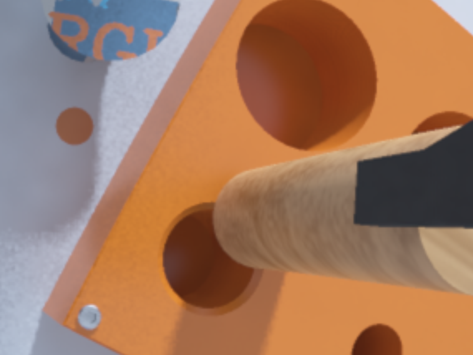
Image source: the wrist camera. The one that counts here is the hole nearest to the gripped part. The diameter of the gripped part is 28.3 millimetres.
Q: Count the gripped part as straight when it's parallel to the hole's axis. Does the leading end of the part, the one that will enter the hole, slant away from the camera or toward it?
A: away

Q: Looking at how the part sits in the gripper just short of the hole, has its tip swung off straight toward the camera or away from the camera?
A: Its tip has swung 3° away from the camera.

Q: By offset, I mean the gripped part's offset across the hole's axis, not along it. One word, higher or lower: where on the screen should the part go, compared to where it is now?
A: lower

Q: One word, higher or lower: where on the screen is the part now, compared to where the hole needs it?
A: higher

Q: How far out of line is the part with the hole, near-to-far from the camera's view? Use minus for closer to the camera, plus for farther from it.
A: +12.5 mm

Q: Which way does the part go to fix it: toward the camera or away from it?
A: Toward the camera, 12.5 mm.

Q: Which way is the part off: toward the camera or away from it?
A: Away from the camera, 12.5 mm.
